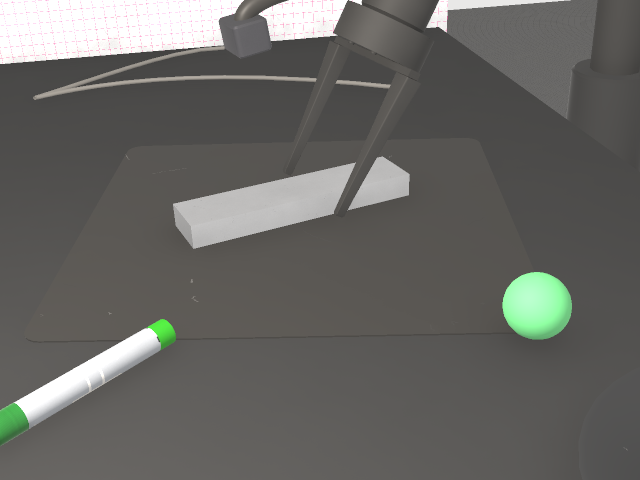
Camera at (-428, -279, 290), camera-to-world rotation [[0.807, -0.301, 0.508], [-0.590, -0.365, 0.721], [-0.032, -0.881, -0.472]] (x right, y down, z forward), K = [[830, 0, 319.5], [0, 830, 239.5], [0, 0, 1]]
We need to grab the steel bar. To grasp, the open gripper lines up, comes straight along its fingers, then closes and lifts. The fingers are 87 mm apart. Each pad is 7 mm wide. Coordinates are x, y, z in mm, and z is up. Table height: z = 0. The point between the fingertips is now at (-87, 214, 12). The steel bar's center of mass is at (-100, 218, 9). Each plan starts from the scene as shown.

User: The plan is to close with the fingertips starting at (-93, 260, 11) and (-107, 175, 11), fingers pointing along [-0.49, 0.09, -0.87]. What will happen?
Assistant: It's held firmly, and lifts cleanly.

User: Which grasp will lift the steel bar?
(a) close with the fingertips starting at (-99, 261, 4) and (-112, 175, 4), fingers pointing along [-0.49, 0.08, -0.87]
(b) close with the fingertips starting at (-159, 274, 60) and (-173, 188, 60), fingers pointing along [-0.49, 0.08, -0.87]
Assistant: (a)

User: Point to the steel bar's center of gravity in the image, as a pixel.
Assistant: (294, 199)
